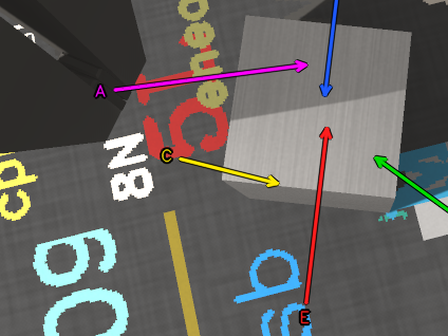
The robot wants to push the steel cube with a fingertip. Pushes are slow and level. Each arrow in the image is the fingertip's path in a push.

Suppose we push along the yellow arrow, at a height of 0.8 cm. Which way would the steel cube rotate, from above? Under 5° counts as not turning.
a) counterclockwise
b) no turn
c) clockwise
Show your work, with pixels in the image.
The push goes from [180, 158] to [277, 183].
In the image, it goes mostly right.
The center of mass is at [323, 122]. Projected to the push's height, it's at [325, 131].
The push's line passes below the center of mass.
Pushing right, below the center of mass, turns it counterclockwise.
Answer: a
